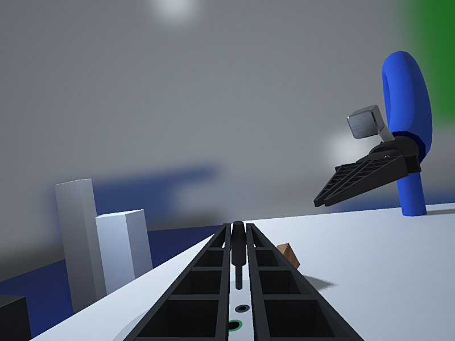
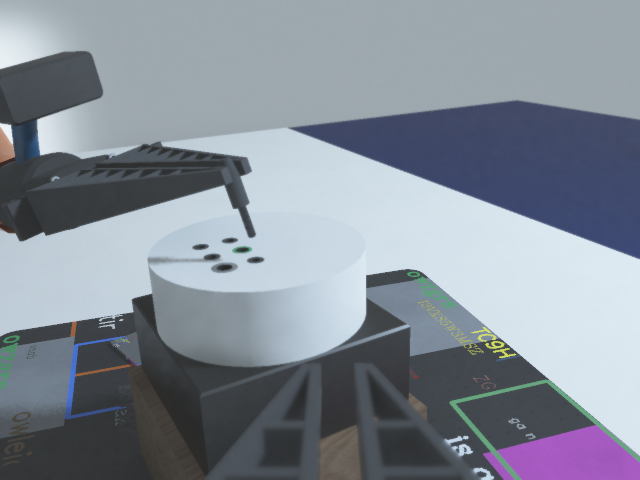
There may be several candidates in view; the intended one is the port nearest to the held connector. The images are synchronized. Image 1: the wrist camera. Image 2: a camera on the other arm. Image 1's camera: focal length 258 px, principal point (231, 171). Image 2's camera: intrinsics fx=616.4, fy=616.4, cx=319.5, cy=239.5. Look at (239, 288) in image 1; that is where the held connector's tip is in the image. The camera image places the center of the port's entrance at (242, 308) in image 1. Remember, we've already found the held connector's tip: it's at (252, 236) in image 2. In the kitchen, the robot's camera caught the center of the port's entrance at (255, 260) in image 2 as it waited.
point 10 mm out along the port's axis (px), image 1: (239, 288)
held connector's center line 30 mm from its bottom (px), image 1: (238, 230)
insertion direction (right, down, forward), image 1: [0.16, 0.99, -0.02]
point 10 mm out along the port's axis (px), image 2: (254, 237)
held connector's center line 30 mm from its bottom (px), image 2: (227, 168)
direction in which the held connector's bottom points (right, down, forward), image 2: [0.30, 0.90, 0.31]
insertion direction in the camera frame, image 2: [0.03, 0.93, 0.35]
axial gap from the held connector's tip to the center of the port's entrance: 10.2 mm
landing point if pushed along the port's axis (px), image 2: (254, 259)
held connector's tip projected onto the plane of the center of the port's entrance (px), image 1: (242, 309)
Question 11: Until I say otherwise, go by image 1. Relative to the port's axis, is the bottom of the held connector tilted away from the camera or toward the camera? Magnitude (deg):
away, 14 degrees
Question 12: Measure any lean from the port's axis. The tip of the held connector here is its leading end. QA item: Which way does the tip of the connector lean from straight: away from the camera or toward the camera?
The tip leans 14° away from the camera.
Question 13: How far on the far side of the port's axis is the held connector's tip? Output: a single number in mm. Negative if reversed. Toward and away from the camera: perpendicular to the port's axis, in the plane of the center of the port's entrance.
-0.7
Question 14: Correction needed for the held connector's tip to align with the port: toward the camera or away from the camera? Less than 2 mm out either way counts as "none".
none
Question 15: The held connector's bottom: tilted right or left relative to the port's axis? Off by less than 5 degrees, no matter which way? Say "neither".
left
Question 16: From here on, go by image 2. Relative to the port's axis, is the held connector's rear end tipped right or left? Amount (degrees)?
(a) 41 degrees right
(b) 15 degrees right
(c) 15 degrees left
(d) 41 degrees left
c
